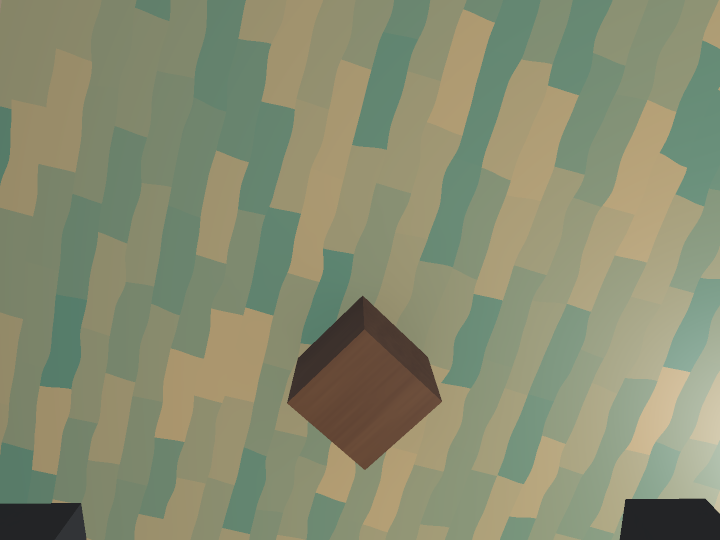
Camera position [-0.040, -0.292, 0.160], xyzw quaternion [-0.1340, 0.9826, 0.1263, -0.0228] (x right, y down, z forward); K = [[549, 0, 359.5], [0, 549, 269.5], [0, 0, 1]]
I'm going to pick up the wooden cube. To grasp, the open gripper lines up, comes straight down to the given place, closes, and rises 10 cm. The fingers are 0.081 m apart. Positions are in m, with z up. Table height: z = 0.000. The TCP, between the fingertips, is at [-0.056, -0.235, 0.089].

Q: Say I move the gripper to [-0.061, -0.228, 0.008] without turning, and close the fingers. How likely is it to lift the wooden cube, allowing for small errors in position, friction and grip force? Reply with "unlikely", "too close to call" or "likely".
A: too close to call

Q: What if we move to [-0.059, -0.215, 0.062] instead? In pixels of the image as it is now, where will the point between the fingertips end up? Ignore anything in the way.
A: [340, 515]

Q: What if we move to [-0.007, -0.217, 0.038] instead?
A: [140, 394]
